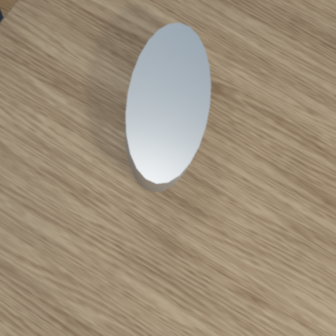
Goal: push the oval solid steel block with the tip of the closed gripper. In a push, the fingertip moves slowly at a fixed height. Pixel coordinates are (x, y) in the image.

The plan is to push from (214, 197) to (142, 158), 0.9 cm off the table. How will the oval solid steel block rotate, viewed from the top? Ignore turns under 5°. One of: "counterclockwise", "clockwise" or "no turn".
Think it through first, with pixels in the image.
In the image, it goes mostly left.
The center of mass is at (166, 107). Projected to the push's height, it's at (165, 111).
The push's line passes below the center of mass.
Pushing left, below the center of mass, turns it clockwise.
Answer: clockwise
